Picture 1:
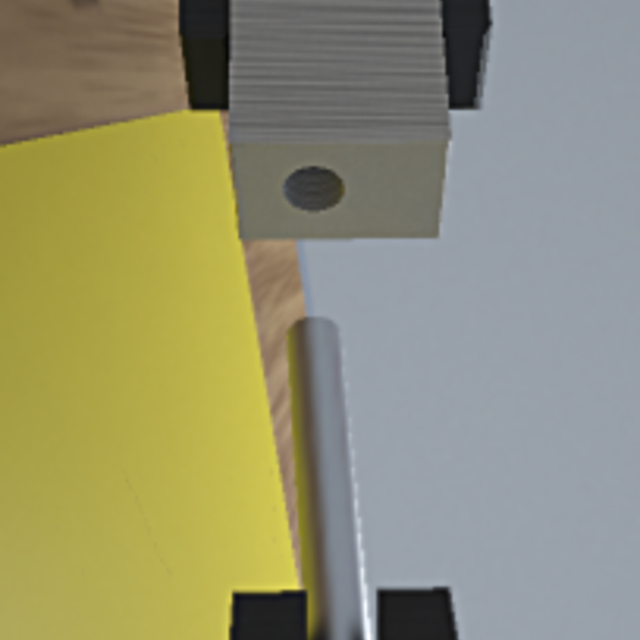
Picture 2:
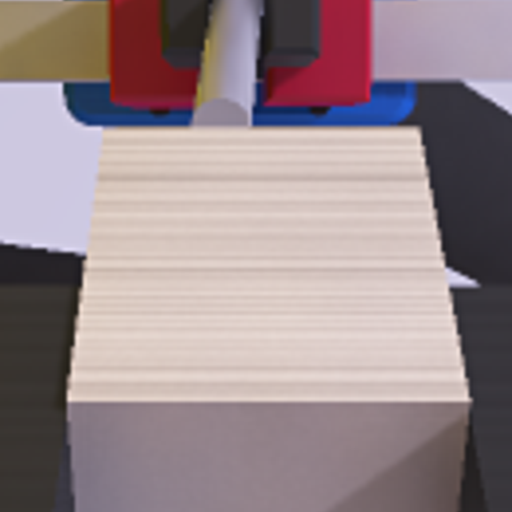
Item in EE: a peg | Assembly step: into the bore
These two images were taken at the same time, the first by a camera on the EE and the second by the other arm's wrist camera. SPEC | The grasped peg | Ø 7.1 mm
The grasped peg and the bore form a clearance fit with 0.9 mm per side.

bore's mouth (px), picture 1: (313, 189)
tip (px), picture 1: (313, 335)
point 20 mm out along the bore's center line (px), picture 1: (316, 302)
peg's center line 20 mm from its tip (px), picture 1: (323, 459)
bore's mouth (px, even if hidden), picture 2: (222, 220)
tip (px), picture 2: (221, 126)
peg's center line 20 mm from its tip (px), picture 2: (229, 65)
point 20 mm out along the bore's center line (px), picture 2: (223, 122)
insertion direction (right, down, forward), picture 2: [0.00, 0.59, -0.81]
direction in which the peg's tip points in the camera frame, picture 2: [-0.04, 0.50, -0.87]
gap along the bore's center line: 3.01 cm
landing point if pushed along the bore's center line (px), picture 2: (218, 270)
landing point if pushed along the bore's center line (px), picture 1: (310, 157)
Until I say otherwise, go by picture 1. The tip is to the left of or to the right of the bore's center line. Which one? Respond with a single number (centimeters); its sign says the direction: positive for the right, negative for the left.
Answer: -0.04
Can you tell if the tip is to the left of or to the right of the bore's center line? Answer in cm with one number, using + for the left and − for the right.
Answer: 0.04
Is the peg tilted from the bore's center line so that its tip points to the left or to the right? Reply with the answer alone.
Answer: left
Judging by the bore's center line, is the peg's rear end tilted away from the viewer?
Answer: no
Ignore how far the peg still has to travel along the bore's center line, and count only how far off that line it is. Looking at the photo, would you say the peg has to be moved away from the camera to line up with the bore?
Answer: Yes
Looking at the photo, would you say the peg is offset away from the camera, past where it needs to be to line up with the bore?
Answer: No
